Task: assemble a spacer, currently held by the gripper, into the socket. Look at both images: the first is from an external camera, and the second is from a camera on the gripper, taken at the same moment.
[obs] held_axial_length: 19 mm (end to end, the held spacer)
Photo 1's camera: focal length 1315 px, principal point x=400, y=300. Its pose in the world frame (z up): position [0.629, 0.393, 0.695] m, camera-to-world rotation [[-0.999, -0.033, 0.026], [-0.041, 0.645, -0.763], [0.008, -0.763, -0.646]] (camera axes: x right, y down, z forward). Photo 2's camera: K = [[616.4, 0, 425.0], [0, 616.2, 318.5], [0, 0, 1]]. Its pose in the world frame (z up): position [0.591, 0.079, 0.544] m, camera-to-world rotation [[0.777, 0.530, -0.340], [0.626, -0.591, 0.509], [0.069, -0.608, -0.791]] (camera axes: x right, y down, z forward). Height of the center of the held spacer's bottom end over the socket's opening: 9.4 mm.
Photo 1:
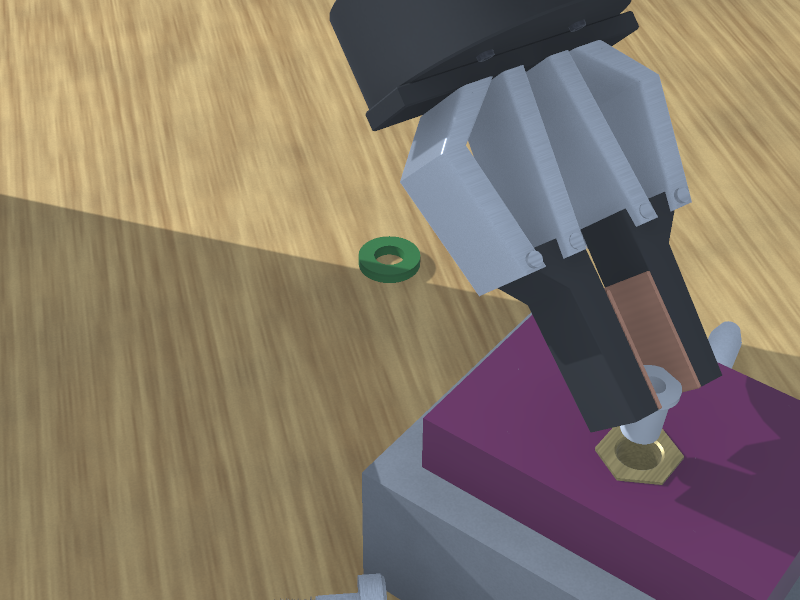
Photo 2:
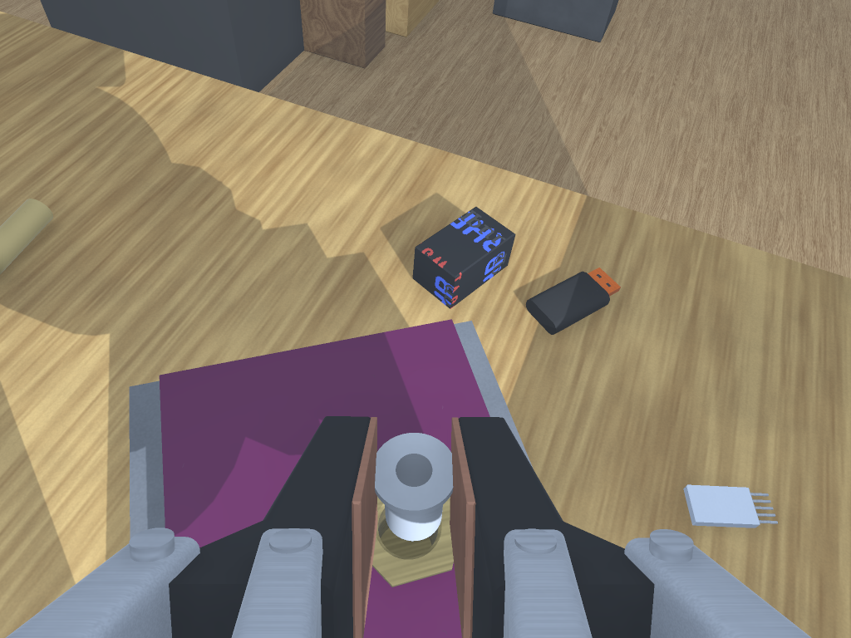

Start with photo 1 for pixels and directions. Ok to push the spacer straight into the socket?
No. Tilt the spacer's upper end 5 degrees left, pivoting on its lower end. Shift the spacer 1 mm right. Then guide it straight in.

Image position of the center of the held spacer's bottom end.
x=640, y=429

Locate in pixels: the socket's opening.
x=639, y=451

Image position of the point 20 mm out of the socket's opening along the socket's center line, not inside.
x=648, y=404

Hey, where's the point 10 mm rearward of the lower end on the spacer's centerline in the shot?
x=647, y=405

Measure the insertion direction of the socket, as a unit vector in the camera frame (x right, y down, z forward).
[-0.01, 0.76, 0.65]

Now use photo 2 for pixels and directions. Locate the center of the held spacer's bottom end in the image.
x=413, y=513

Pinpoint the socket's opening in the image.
x=408, y=525

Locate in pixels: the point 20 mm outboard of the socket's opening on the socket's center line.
x=413, y=490

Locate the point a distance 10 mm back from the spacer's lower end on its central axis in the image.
x=413, y=491

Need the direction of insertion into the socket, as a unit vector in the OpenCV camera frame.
[-0.07, 0.61, 0.79]

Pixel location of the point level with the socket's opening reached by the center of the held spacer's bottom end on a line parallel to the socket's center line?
x=411, y=528

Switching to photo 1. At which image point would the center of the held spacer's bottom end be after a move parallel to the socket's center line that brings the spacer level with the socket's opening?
x=636, y=451
